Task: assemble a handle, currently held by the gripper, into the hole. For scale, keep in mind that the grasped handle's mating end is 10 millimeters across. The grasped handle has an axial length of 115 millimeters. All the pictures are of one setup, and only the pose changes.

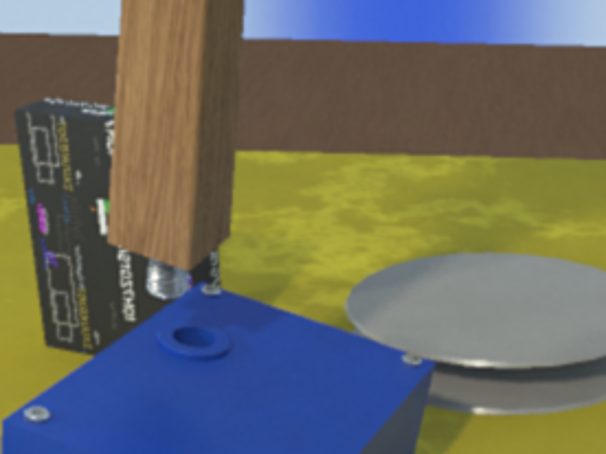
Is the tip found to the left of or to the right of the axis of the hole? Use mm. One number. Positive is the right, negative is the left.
-8.3
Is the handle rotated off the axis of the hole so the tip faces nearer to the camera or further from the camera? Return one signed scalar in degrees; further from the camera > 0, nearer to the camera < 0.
+5.7
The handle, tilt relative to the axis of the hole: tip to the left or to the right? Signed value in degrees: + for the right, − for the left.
+2.2
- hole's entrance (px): (194, 336)

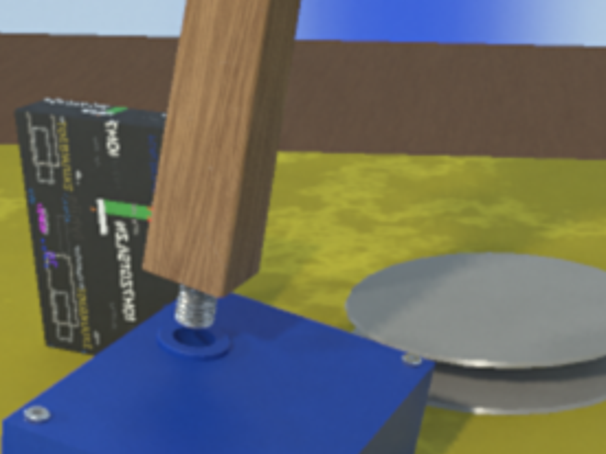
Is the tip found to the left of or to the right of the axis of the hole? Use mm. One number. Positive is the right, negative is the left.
-0.6
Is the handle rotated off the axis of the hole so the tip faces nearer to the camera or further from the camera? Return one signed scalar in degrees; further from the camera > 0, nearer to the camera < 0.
+0.4
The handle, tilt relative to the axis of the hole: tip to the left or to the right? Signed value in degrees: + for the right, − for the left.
-1.8
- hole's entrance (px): (194, 336)

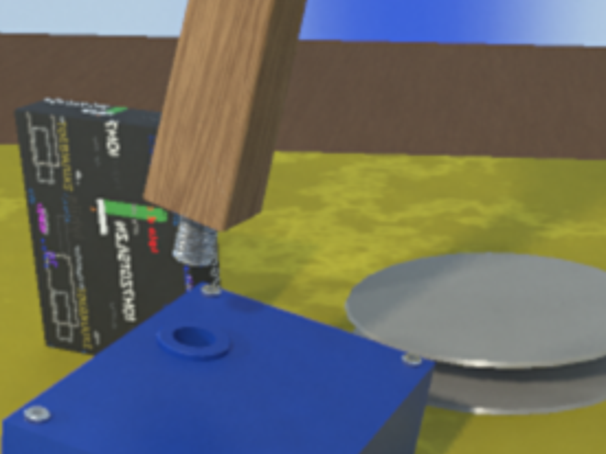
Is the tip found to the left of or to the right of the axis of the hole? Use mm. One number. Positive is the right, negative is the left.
-3.0
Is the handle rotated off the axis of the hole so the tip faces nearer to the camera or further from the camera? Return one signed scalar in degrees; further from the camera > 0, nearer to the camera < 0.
-0.8
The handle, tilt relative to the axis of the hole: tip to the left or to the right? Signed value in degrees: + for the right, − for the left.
-5.2
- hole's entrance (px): (194, 336)

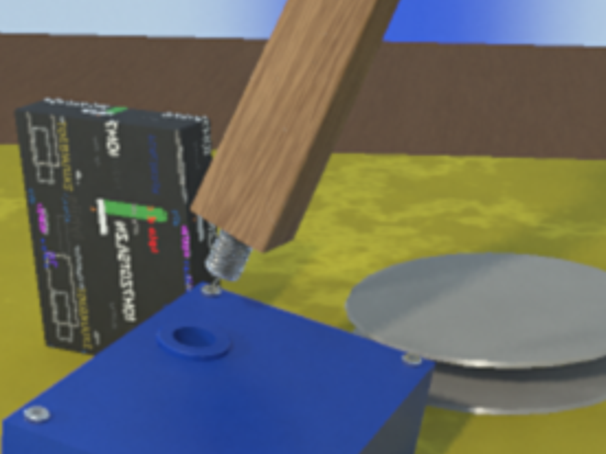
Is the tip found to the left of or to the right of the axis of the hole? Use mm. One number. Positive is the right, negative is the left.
+5.1
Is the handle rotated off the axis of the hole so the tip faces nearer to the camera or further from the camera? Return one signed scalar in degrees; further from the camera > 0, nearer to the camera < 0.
-1.4
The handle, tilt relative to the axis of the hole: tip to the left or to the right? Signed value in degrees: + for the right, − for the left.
-15.5
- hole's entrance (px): (194, 336)

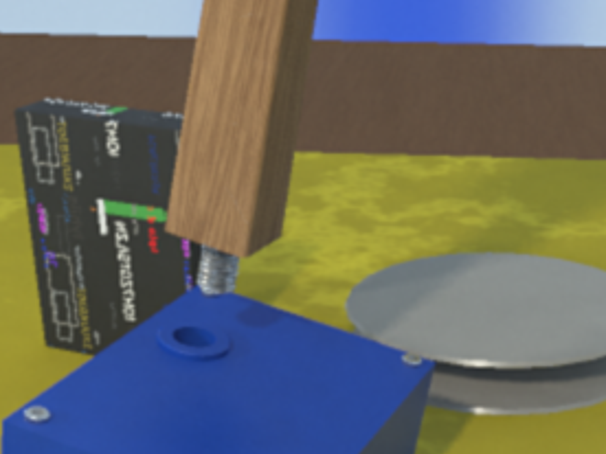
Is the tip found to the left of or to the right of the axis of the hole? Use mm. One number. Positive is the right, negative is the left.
+3.9
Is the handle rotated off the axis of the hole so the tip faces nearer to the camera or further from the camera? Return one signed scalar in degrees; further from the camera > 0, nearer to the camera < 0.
-1.8
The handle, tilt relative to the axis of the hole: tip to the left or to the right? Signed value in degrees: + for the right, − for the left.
-1.7
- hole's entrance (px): (194, 336)

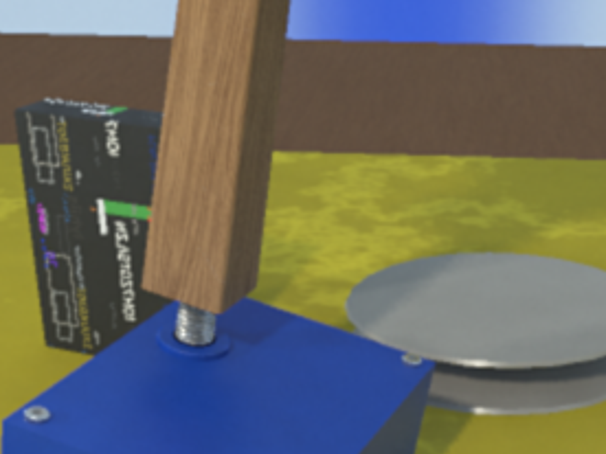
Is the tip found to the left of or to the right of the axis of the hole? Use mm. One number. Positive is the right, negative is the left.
0.0
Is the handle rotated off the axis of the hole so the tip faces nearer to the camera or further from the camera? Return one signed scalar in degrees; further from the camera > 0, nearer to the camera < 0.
0.0
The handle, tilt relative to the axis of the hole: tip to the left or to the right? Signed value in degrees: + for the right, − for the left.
0.0
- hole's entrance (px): (194, 336)

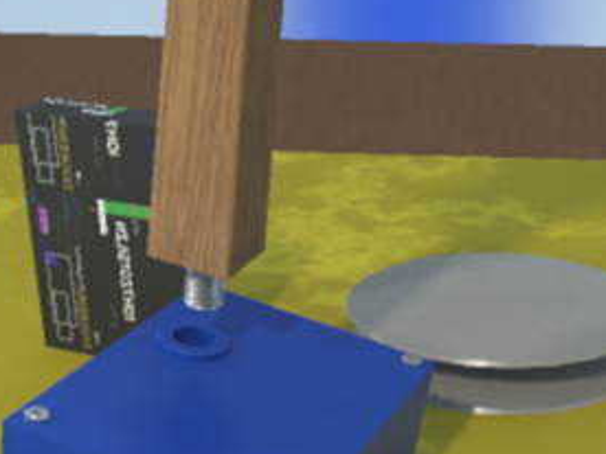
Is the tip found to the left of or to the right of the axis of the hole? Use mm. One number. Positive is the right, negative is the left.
+1.3
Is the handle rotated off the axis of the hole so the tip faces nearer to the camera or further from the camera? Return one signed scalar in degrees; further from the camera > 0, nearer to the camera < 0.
+2.1
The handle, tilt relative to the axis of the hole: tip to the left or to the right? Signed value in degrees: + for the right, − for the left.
+2.4
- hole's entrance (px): (194, 336)
